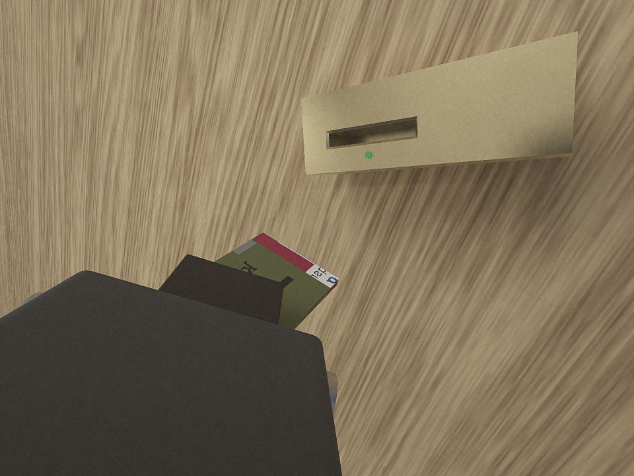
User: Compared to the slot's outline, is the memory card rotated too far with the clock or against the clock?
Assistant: with
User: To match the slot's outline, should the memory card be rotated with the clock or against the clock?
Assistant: against
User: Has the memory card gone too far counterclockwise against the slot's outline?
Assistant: No
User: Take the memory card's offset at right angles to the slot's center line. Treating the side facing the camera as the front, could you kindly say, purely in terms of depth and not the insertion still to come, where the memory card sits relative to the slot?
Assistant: Behind it
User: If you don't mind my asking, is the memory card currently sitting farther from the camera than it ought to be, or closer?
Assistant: farther
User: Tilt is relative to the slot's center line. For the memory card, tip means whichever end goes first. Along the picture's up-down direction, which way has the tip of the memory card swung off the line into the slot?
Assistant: Upward
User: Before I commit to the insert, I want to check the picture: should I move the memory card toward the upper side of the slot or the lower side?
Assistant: Move it toward the upper side in the picture.
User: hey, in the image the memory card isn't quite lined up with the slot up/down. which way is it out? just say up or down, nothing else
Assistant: down
